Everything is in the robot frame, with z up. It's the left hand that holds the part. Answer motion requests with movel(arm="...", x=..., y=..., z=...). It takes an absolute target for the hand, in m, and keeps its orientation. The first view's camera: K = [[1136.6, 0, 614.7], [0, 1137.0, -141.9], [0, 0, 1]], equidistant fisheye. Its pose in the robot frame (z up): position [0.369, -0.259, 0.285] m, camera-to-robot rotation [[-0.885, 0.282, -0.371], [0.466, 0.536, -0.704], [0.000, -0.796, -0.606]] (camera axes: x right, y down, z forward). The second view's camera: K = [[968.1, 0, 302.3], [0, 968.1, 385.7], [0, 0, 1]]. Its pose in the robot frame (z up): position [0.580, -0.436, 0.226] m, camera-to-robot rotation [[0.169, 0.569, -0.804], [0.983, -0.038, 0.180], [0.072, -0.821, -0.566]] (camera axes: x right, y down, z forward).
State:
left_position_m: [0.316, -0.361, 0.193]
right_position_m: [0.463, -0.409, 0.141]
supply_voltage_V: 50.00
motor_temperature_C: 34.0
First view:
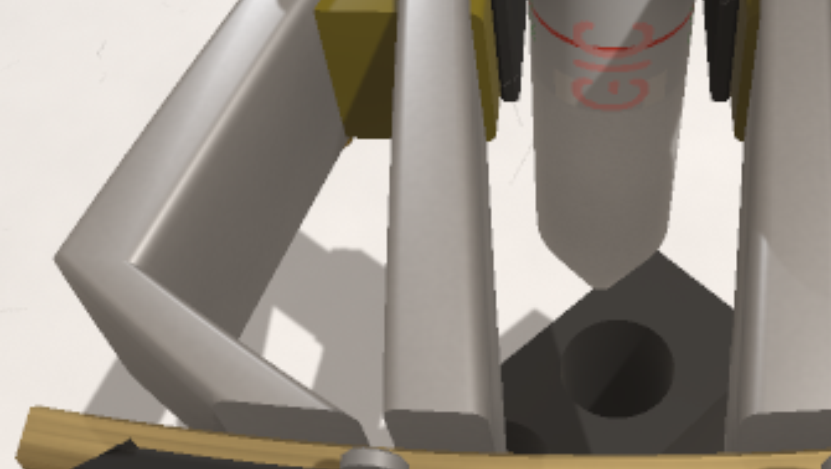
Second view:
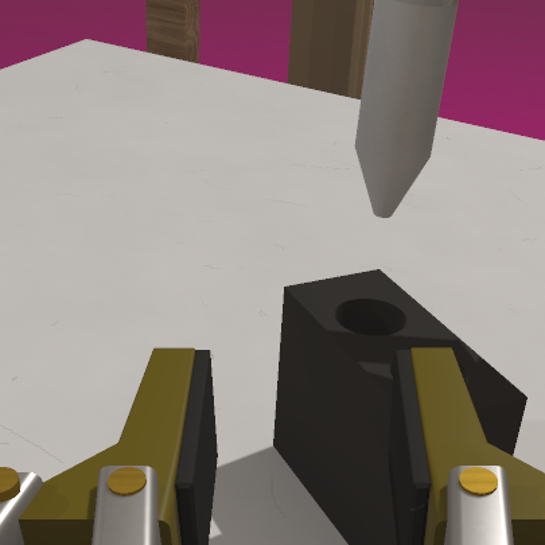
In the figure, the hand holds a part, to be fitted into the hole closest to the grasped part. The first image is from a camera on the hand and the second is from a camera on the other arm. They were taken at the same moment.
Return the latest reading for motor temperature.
34.0 C
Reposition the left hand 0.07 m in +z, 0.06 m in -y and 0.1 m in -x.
movel(arm="left", x=0.216, y=-0.421, z=0.263)
